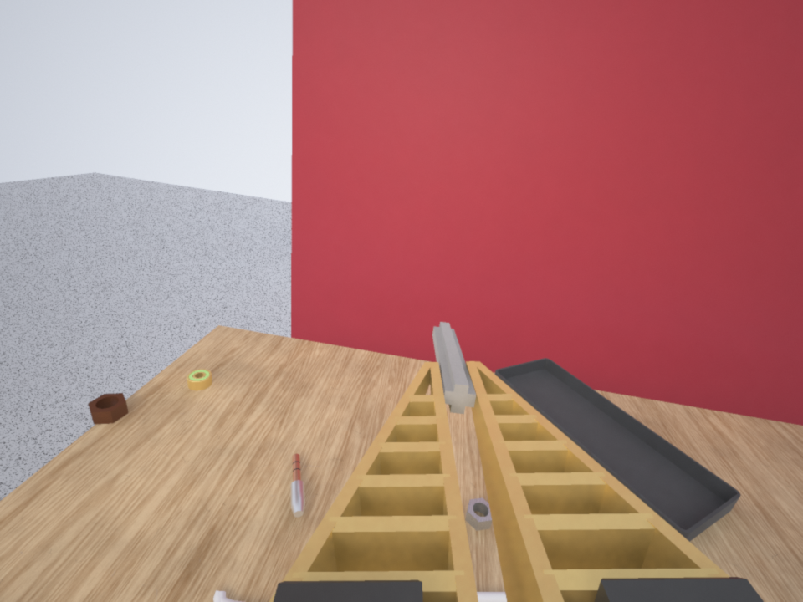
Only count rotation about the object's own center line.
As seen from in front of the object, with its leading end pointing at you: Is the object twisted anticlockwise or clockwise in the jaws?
anticlockwise
